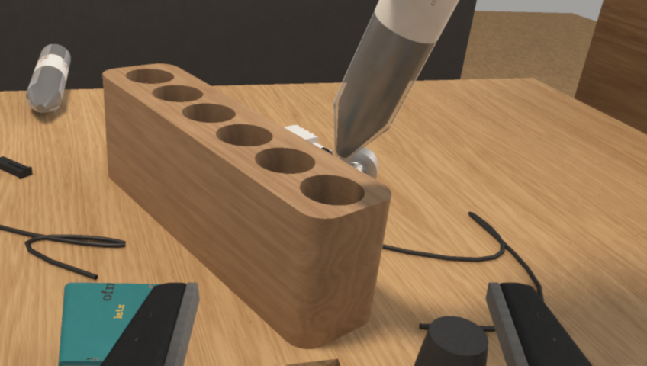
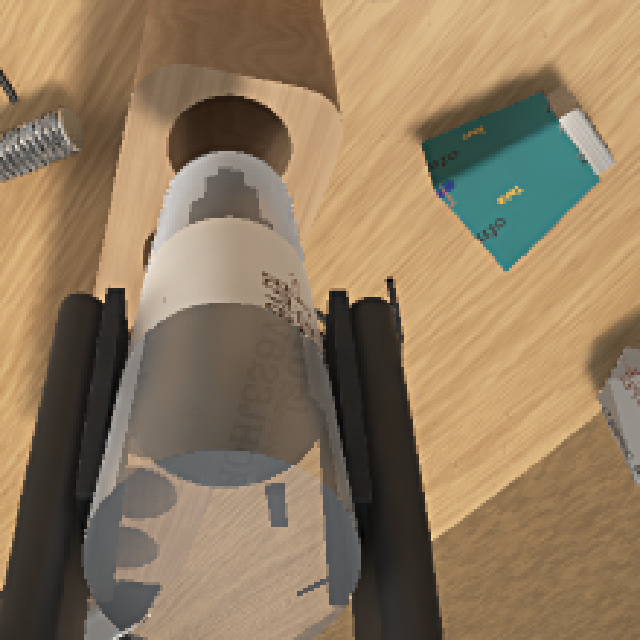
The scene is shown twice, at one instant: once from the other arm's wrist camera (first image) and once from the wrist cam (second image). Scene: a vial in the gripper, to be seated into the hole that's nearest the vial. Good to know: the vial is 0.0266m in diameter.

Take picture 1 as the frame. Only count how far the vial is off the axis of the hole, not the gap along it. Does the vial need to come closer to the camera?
No.
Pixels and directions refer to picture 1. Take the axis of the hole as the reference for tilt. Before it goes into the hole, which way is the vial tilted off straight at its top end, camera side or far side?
Camera side
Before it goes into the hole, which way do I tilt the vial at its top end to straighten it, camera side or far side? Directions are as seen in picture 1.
Far side
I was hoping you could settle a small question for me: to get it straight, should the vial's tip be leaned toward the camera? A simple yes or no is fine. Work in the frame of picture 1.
Yes
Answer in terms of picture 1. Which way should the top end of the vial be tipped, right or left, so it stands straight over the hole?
It should be tipped left.
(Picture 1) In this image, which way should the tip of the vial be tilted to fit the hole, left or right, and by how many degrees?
Right, 16 degrees
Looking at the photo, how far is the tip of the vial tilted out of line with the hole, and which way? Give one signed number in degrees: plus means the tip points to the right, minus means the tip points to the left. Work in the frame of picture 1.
-16°
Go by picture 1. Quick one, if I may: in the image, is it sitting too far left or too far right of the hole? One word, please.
right
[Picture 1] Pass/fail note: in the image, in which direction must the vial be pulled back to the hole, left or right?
Left
